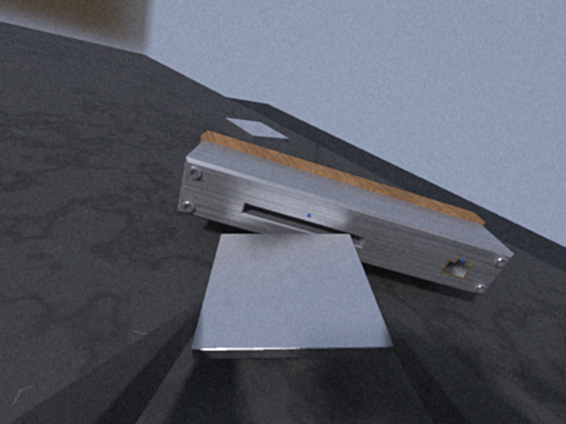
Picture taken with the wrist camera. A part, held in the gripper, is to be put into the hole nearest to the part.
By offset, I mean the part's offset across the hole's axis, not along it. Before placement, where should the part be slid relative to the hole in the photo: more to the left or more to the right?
It should be slid more to the right.
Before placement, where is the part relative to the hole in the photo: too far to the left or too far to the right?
It's too far to the left.
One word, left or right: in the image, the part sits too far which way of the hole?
left
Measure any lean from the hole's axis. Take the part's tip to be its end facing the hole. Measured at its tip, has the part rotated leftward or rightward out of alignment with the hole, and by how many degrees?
Leftward, 3°
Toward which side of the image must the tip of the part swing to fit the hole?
Right
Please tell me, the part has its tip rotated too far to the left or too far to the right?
Too far to the left.
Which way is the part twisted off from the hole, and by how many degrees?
Counterclockwise, 16°
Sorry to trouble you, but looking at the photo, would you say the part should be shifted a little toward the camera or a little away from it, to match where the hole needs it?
toward
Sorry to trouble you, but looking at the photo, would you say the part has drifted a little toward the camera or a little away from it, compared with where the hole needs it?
away
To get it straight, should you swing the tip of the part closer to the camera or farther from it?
farther
